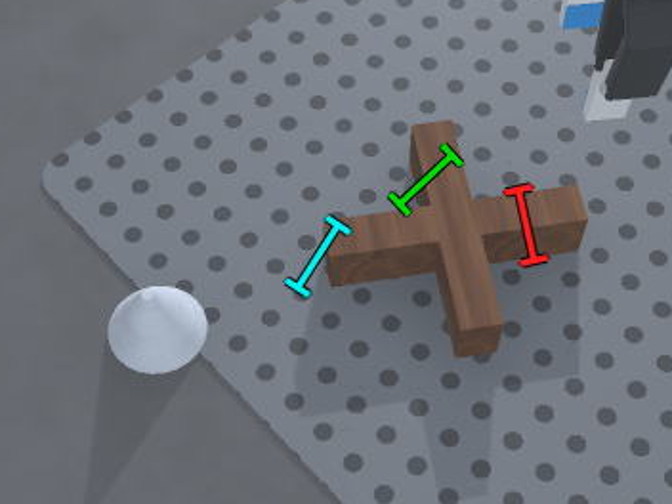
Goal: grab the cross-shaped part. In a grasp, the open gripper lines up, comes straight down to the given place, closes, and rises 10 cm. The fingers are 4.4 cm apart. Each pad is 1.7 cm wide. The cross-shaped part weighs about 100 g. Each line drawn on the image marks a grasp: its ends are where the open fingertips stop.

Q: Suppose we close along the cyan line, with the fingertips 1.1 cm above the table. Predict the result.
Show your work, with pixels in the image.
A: Open fingertips: [297, 287] and [338, 225]
Way in: clear.
The fingers overlap it by 2.0 cm from their tips.
They meet a corner or a slope.
That's too steep for friction to hold.
Answer: It slips out as the fingers close.
